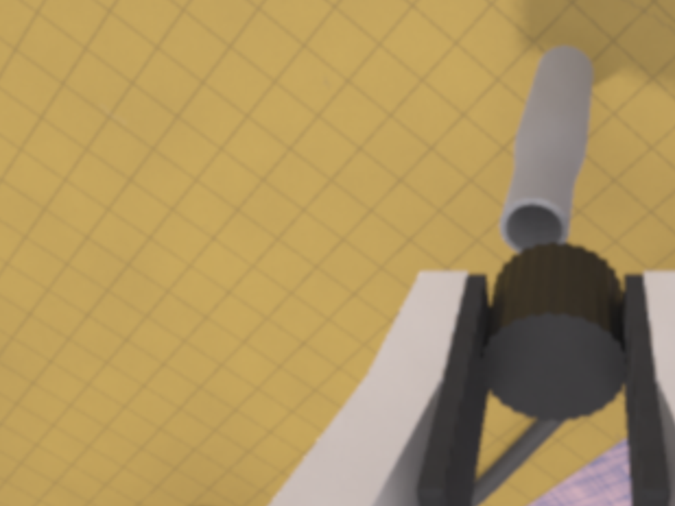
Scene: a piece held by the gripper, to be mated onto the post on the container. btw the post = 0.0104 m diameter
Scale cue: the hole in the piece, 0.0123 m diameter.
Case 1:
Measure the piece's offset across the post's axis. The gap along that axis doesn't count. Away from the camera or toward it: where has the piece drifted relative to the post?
Away from it
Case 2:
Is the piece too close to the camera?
No.
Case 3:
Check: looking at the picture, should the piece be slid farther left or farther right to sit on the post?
Farther left
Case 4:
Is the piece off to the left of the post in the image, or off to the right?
It's off to the right.
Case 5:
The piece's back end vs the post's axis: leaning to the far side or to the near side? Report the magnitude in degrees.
2 deg to the far side
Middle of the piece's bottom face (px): (558, 294)
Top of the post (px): (534, 228)
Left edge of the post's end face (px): (499, 223)
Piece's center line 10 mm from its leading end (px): (554, 352)
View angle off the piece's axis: 42 deg
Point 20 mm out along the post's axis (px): (515, 322)
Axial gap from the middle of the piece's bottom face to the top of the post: 12.2 mm
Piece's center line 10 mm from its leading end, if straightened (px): (551, 349)
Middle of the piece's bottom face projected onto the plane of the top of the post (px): (564, 241)
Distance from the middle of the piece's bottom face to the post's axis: 4.9 mm
